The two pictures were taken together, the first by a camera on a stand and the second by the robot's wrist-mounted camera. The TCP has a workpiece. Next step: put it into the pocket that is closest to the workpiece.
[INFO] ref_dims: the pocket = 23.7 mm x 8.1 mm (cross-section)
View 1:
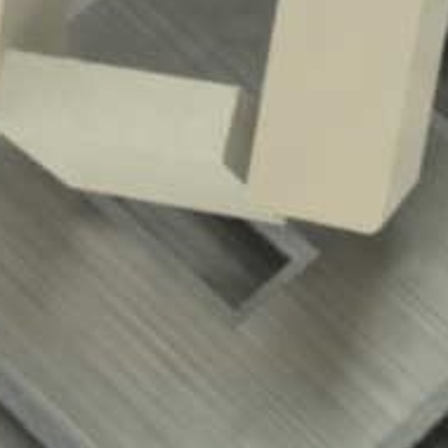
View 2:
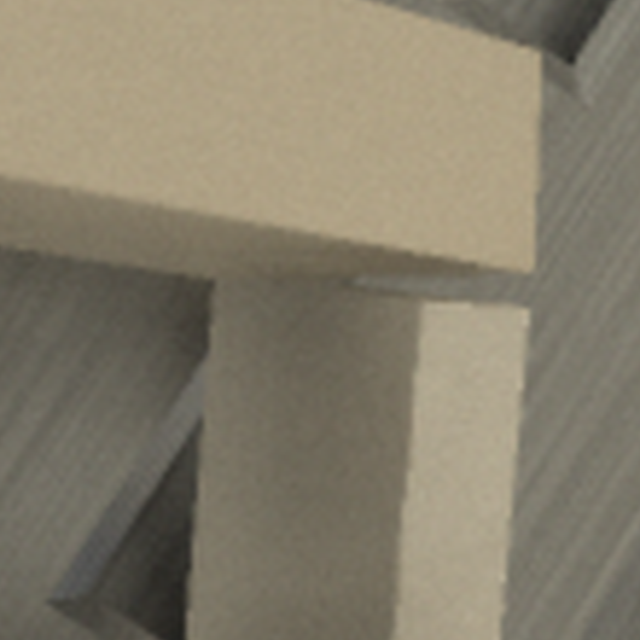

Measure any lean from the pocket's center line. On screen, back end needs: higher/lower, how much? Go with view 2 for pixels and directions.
Higher, 8°
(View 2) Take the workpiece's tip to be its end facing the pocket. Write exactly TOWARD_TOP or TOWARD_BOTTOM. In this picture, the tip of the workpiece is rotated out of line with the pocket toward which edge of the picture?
TOWARD_TOP
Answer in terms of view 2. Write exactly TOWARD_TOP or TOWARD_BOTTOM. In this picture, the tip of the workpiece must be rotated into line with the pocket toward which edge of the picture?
TOWARD_BOTTOM
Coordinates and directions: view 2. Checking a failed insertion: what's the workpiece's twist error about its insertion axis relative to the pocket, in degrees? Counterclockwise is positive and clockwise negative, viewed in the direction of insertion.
31°
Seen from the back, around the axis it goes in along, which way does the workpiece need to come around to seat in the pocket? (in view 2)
Clockwise
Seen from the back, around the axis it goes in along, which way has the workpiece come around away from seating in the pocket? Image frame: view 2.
Counterclockwise
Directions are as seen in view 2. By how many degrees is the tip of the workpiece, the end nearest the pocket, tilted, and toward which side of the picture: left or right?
15° to the left
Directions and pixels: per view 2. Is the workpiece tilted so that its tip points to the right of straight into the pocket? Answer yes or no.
no
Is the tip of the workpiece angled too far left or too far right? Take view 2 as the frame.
Too far left
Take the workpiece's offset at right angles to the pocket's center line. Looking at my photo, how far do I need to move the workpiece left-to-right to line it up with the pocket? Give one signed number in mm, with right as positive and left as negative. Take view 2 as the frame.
+0.9 mm
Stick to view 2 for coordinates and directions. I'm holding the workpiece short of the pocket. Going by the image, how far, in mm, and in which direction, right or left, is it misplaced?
0.9 mm, left
